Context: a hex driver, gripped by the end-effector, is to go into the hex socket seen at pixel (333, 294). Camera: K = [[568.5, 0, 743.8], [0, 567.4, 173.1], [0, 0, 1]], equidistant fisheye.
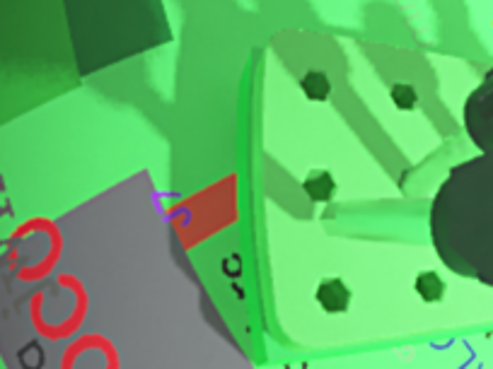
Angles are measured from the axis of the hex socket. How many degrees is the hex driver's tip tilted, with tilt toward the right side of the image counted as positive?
-14°
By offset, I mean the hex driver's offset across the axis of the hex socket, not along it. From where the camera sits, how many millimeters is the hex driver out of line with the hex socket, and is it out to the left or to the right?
7.5 mm, to the left
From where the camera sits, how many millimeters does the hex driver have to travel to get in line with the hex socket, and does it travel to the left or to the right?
7.5 mm, to the right
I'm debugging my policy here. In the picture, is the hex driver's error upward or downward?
Upward
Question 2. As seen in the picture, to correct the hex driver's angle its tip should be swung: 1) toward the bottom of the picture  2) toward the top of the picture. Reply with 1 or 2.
1
